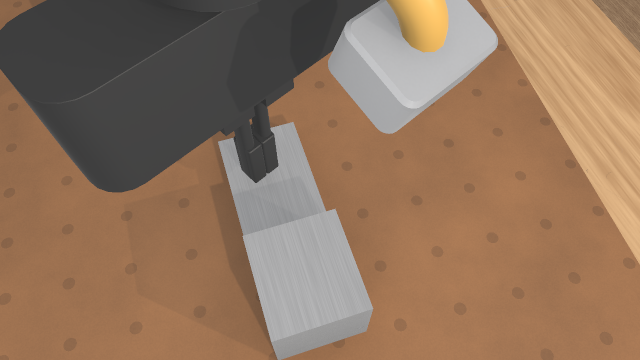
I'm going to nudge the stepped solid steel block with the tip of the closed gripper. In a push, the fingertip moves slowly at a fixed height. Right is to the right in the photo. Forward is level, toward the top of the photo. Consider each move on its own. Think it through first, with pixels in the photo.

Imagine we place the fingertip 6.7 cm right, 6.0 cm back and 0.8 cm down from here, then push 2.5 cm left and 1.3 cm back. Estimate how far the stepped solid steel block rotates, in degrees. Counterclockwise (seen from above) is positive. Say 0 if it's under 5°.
Center of mass: [295, 252]
Path: [388, 276] to [339, 302]
Looking along the push, its line passes 3.3 cm left of the center of mass.
Pushing on the left turns it clockwise.
Answer: -15

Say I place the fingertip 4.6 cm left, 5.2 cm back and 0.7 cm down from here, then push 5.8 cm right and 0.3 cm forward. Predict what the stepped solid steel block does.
Center of mass: [295, 252]
Path: [165, 261] to [278, 255]
Looking along the push, its line passes 0.1 cm right of the center of mass.
That leaves almost no lever to turn it.
Answer: It slides along with almost no turn.
